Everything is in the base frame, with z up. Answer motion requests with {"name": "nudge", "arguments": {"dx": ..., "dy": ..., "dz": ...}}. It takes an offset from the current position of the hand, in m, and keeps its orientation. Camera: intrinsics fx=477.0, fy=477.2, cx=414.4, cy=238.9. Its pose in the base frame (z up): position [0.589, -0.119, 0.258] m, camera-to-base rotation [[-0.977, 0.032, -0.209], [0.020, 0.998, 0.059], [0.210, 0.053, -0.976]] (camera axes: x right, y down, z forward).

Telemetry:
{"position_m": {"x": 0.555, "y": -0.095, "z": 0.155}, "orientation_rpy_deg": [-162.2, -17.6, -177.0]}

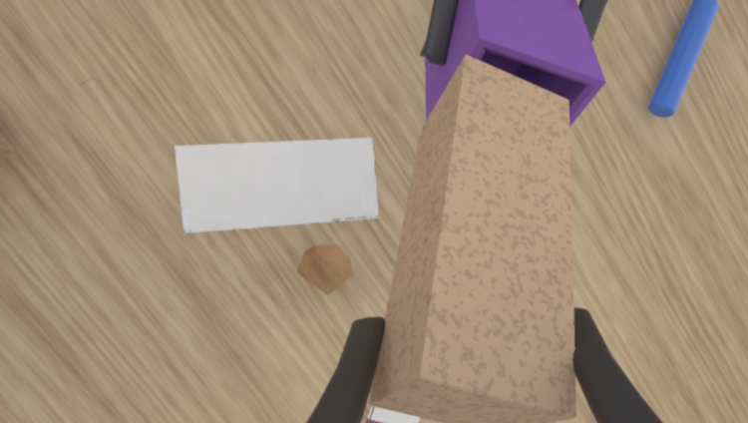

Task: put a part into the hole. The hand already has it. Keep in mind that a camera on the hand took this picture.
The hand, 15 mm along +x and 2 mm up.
{"name": "nudge", "arguments": {"dx": 0.015, "dy": 0.000, "dz": 0.002}}
